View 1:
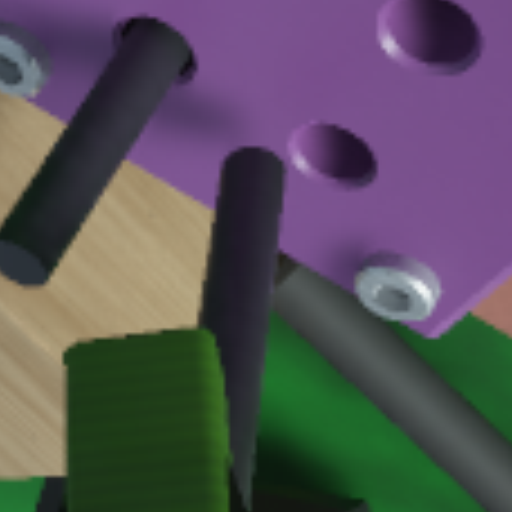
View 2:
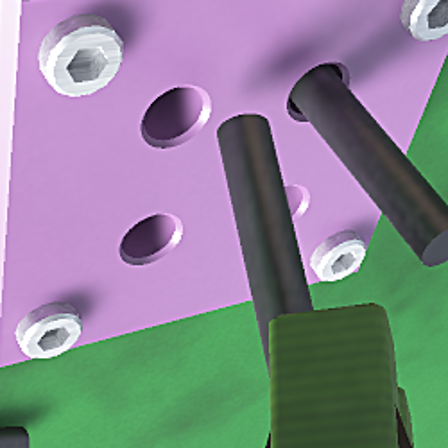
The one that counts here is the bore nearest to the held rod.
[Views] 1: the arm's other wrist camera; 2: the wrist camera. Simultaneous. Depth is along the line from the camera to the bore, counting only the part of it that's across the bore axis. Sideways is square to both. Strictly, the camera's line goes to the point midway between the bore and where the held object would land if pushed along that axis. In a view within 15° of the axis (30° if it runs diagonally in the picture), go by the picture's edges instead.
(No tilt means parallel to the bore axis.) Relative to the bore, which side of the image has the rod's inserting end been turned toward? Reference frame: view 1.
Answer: Left
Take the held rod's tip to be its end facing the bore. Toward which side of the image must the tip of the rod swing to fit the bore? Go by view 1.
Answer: Right
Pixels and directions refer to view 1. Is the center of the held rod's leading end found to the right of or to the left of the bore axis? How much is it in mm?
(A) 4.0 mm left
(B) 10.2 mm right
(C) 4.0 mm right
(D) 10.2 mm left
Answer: A
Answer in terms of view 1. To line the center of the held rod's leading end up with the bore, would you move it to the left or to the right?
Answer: right
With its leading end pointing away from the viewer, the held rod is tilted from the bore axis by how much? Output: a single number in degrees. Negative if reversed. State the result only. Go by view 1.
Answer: 15
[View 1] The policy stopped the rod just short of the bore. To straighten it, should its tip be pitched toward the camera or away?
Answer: Its tip should be pitched toward the camera.
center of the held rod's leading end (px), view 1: (253, 171)
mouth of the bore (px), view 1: (332, 157)
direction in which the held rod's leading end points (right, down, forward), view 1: [0.19, -0.75, 0.63]
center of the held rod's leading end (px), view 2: (243, 129)
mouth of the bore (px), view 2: (176, 117)
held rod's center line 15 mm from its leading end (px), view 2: (281, 300)
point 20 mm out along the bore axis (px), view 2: (302, 296)
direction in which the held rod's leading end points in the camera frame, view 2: [-0.19, -0.91, 0.37]
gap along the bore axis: 3.6 mm
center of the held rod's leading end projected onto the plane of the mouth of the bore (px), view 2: (221, 101)
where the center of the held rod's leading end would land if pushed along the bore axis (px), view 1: (275, 133)
